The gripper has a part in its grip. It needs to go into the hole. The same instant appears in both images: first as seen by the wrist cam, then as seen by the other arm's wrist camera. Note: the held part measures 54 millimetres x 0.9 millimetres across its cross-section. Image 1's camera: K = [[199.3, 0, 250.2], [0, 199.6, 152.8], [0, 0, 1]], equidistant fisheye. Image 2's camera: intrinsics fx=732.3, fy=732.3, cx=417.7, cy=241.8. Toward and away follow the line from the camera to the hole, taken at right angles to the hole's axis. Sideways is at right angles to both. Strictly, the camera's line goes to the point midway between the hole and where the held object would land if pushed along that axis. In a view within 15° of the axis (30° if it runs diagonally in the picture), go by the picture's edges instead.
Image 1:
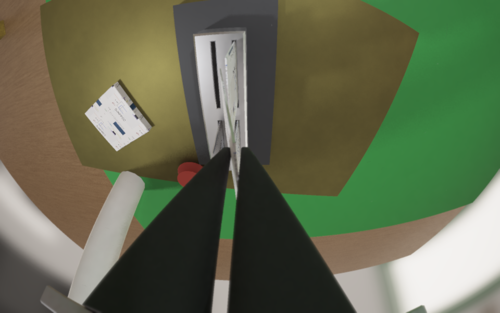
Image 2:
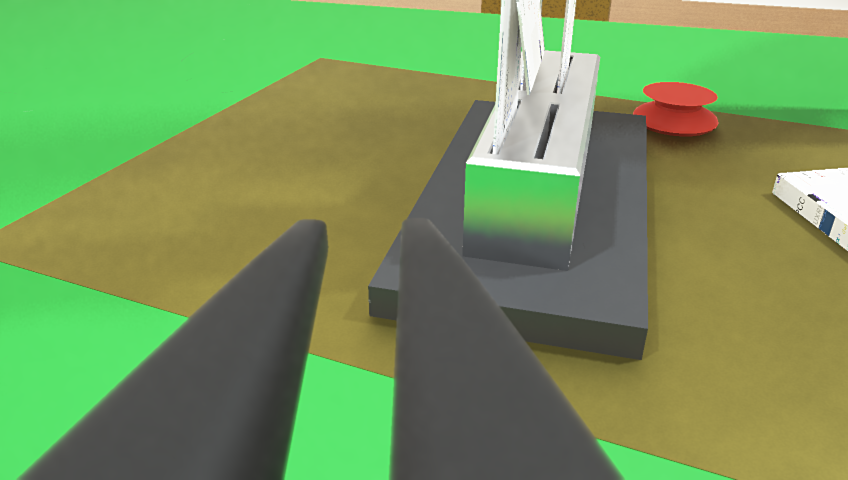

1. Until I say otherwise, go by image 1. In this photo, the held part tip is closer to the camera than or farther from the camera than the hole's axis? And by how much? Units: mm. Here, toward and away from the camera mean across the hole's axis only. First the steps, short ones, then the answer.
Image 1: leading end at (223,103), hole at (215,76)
Image 2: leading end at (536,71), hole at (547,128)
Let g be the gap along the axis, d the offset away from image 1's camera, and s the offset to the right in image 1
s ≈ 12.8 mm
In image 1 it looks 15.1 mm out along the axis: 0.36 g + 0.93 d - 0.11 s = 15.1
In image 2 it looks 21.0 mm out along the axis: 0.93 g + 0.33 d + 0.17 s = 21.0
Solving: g = 16.2 mm, d = 11.5 mm
Answer: 11.5 mm farther
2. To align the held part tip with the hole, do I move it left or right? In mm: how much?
12.8 mm left
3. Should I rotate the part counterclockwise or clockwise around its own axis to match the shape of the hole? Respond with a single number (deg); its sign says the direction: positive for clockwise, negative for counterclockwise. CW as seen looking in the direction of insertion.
1
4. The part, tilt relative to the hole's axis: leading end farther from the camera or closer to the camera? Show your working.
Leading end at (223,103)
50 mm back along its center line: (229,143)
If it were straight, that would be at (212,145)
The difference has a component of 6.0 px closer to the camera
At about 1.48 px/mm, that's 6.0 / 1.48 = 4.1 mm
Its back end leans asin(4.1 / 50) = 5° that way, so its leading end points farther from the camera
Answer: farther
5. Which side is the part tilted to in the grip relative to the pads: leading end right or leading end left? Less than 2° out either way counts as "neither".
left
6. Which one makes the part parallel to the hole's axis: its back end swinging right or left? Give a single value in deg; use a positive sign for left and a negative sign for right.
9
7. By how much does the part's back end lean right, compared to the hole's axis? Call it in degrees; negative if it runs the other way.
9
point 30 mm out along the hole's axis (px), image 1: (208,91)
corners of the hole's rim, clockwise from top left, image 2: (551,102), (558,103), (542,158), (533,157)
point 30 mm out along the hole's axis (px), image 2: (555,48)
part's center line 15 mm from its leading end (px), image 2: (532,32)
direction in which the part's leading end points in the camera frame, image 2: [0.18, 0.86, 0.47]
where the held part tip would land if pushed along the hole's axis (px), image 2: (533,111)
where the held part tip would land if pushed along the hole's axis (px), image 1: (225,94)
